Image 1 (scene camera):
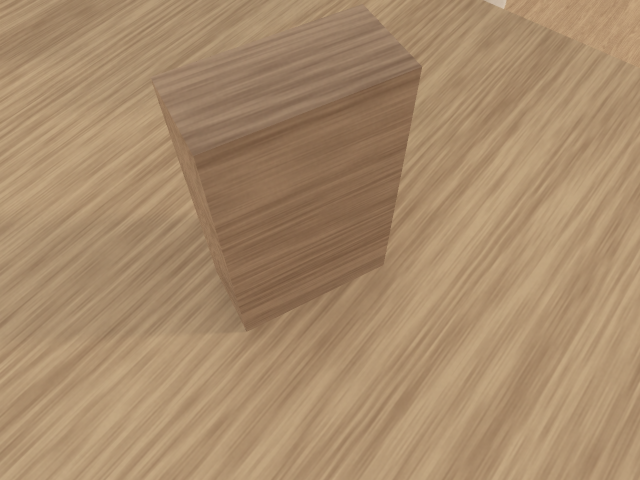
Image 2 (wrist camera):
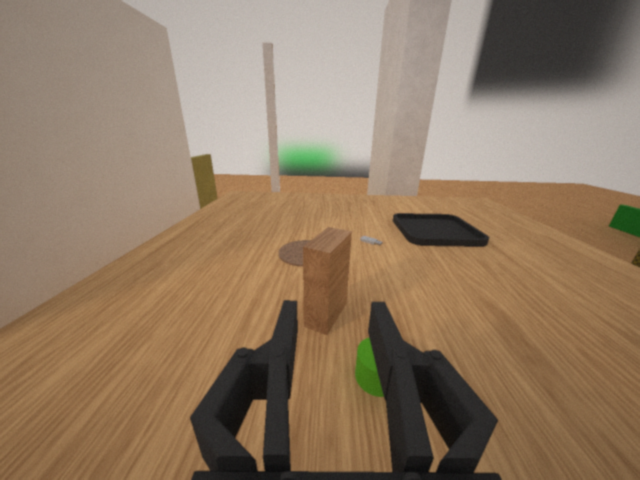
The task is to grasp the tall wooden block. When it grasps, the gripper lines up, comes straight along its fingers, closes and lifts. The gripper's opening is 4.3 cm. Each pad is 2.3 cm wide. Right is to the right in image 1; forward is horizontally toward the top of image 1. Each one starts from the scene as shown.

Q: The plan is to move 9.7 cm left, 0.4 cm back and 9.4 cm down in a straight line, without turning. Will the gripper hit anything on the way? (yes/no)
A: yes

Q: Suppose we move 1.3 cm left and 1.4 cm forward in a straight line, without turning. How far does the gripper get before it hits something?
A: All the way

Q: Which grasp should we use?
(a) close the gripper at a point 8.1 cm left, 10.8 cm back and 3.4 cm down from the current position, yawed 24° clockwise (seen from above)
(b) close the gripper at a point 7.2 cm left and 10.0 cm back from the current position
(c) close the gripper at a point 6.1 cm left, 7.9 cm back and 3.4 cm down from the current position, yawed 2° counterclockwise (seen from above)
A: (a)

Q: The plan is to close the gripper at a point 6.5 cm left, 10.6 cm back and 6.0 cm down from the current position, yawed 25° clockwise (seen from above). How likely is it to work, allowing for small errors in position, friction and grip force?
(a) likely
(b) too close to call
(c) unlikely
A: b

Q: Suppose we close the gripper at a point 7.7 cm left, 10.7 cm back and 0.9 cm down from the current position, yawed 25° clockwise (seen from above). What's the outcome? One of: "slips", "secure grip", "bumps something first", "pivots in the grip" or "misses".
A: secure grip

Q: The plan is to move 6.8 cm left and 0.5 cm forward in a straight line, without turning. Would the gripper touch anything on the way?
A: No

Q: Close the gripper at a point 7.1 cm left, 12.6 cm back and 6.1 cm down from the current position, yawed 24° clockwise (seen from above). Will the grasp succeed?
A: No.
